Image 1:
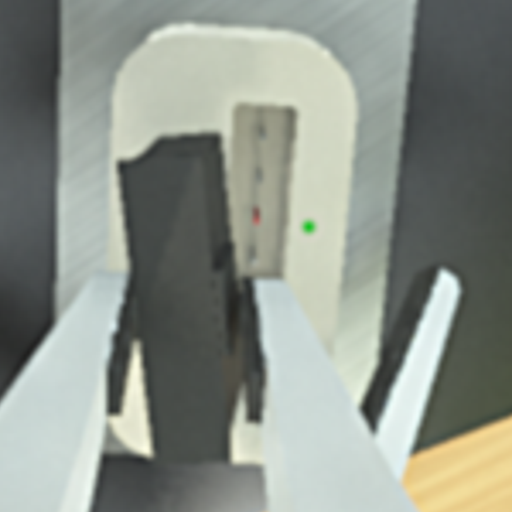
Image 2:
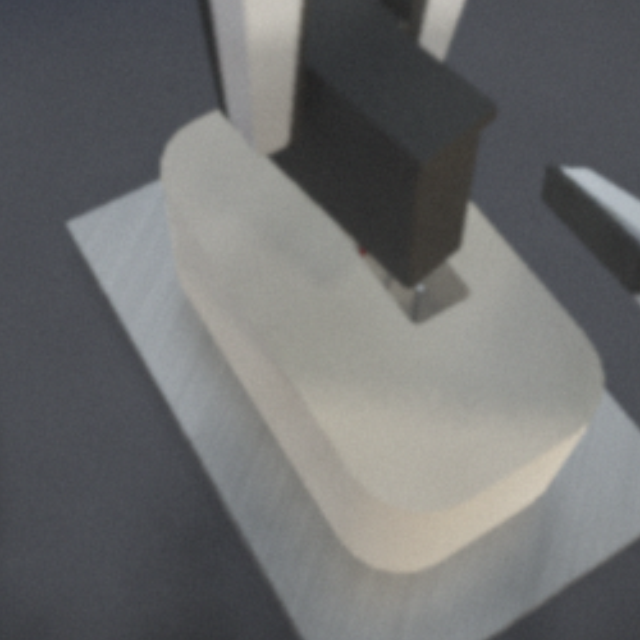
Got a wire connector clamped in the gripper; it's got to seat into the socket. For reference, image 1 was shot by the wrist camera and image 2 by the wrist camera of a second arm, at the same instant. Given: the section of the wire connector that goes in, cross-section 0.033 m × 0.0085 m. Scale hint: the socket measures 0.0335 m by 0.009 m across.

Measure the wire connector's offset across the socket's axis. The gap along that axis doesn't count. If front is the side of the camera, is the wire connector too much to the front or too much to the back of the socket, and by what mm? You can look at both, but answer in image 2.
Too much to the front, 6.2 mm.

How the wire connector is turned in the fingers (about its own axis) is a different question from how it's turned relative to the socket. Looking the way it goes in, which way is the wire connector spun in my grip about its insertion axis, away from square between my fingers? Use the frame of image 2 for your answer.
Counterclockwise

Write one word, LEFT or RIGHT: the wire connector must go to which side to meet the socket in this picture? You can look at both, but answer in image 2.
RIGHT

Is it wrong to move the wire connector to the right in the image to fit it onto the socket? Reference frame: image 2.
No

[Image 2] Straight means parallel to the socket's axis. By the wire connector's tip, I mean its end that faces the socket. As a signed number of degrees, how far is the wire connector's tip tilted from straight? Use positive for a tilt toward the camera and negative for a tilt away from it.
-3.3°

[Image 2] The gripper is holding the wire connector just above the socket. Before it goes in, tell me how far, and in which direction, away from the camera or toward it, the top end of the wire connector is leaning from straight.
3.3 degrees, toward the camera

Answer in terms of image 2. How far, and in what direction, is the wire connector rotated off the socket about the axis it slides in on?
8.9 degrees counterclockwise

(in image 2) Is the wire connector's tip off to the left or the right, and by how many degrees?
The right, 4.2°
